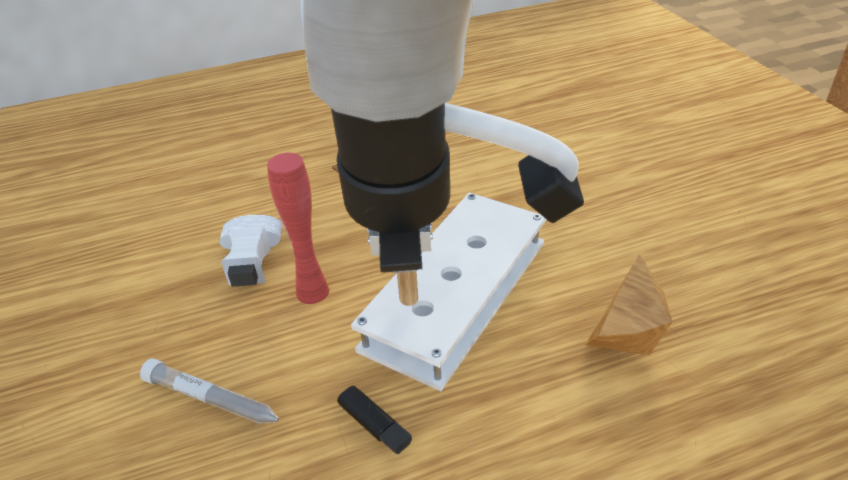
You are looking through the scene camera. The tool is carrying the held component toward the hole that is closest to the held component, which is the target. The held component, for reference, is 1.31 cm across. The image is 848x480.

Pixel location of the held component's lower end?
(408, 298)
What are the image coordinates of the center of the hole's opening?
(422, 308)
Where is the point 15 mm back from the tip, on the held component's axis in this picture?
(407, 284)
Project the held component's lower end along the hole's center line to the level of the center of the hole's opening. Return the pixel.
(409, 309)
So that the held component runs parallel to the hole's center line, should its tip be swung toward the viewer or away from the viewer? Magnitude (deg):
7 degrees toward
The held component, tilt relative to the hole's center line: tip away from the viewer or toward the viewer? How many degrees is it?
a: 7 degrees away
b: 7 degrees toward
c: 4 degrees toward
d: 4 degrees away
a
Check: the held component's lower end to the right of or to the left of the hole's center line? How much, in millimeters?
9.1 mm left
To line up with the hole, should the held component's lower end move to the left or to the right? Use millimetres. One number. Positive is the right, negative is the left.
+9.1
